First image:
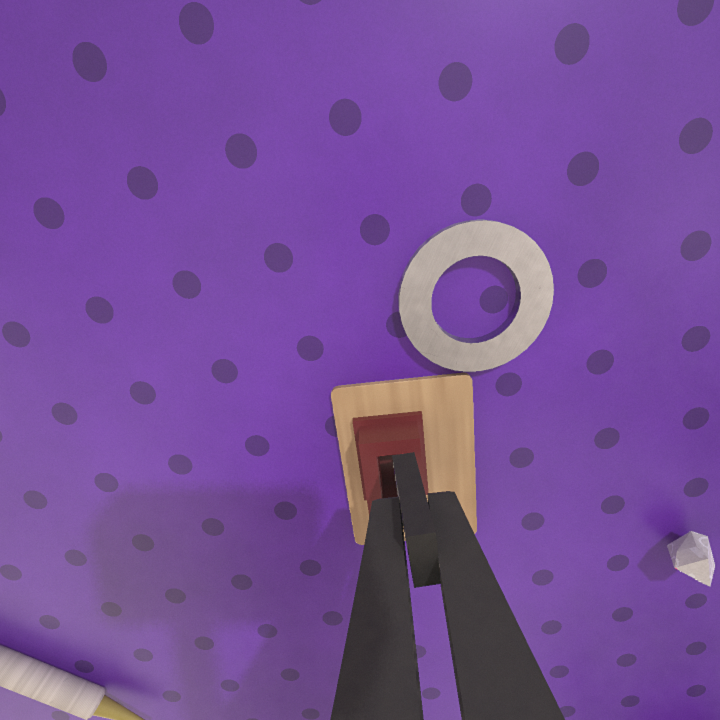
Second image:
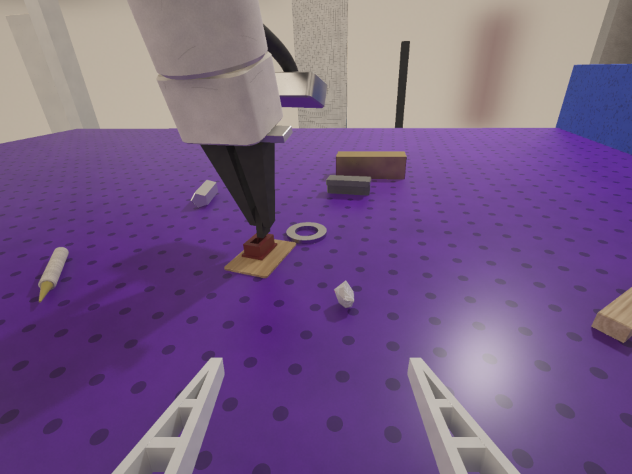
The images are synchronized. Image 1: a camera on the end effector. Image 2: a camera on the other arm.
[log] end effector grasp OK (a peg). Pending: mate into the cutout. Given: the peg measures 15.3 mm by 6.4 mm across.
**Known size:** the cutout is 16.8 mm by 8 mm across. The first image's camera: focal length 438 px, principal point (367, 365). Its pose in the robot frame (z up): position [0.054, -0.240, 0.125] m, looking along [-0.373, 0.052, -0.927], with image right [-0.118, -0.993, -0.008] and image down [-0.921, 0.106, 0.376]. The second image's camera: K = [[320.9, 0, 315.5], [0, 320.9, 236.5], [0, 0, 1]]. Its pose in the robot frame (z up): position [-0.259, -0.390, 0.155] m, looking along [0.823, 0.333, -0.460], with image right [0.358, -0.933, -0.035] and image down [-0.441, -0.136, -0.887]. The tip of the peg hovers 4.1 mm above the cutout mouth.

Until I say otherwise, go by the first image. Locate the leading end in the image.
(406, 475)

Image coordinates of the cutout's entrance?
(393, 479)

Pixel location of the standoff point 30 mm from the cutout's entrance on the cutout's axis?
(399, 556)

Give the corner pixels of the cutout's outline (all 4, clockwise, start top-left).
(377, 457), (404, 454), (408, 500), (383, 502)

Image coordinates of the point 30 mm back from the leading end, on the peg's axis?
(423, 555)

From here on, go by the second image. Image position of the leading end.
(263, 234)

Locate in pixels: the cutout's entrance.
(258, 239)

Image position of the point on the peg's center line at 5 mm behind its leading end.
(263, 229)

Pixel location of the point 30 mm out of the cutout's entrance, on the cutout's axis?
(254, 209)

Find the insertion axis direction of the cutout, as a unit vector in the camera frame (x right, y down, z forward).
[0.03, 0.89, 0.46]

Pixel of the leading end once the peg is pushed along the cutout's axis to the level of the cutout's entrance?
(264, 237)

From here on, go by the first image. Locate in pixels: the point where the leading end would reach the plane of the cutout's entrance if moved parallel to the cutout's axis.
(405, 467)

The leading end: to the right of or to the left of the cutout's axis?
right

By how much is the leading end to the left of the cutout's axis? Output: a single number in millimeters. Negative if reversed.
-4

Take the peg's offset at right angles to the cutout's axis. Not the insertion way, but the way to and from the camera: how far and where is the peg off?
4 mm too close to the camera

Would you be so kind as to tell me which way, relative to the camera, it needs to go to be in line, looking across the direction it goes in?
Away from the camera

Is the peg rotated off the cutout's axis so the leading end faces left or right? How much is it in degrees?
left, 3 degrees

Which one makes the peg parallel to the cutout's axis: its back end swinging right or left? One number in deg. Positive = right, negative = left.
-3
